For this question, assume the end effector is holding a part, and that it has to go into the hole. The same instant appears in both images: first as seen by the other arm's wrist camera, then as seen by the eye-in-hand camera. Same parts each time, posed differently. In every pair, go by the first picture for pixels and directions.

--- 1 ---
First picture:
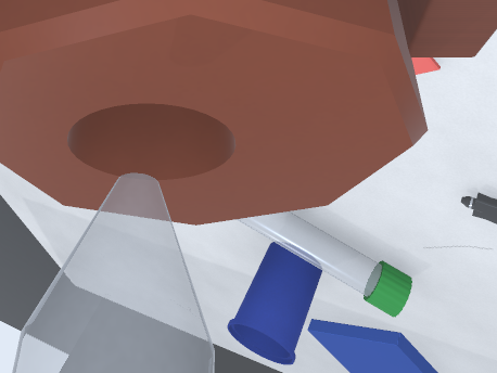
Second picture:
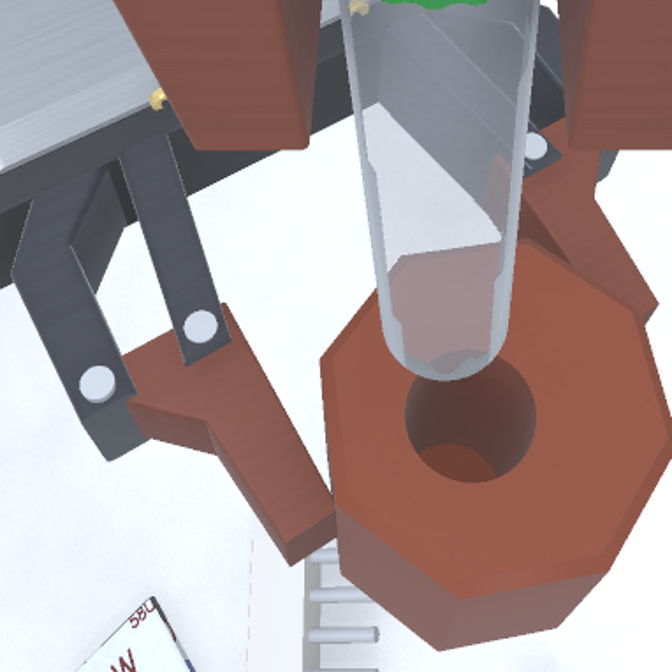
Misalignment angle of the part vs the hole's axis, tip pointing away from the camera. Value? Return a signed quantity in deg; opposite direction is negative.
3
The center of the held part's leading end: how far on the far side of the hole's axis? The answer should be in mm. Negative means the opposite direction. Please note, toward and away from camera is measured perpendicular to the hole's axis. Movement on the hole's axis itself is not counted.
-5.9
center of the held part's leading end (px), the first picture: (138, 182)

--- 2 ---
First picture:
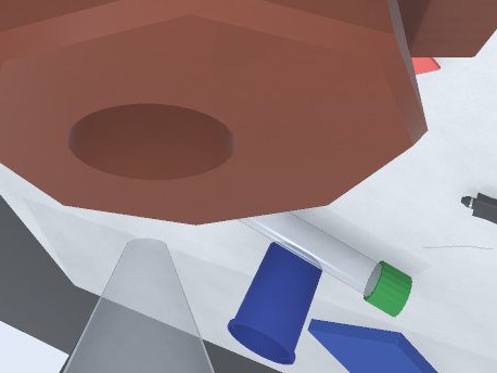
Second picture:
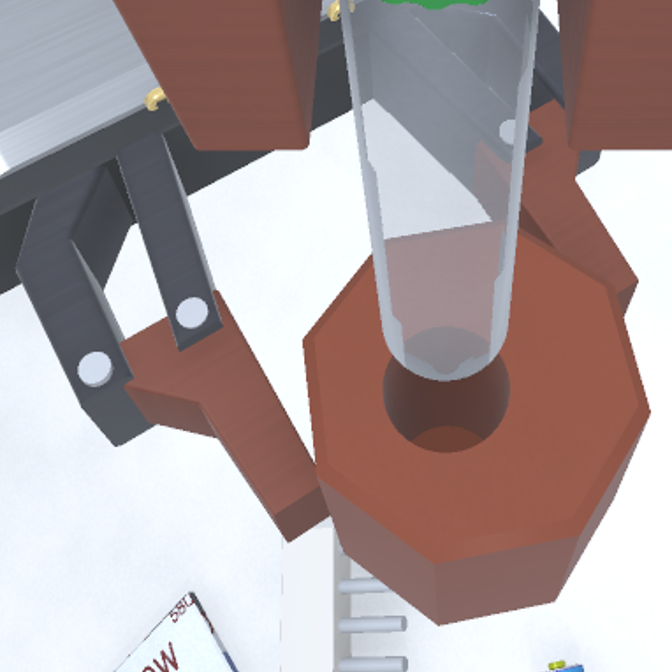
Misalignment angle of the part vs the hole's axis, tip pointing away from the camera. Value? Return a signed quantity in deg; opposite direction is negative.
0
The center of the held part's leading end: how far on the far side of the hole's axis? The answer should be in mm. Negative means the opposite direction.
0.0
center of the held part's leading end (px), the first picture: (146, 245)

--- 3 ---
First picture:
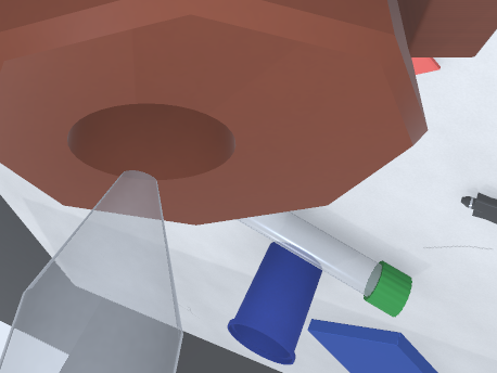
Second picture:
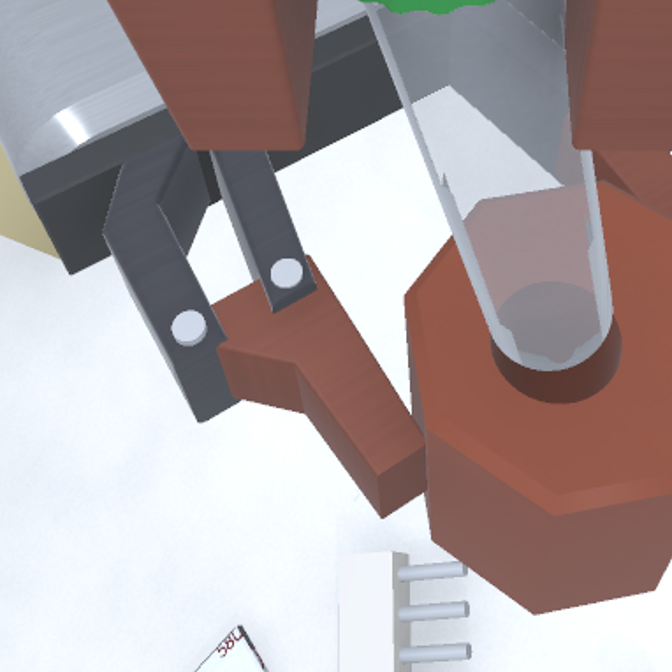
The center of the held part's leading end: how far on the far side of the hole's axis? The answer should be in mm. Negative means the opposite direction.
2.2
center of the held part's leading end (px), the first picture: (139, 178)
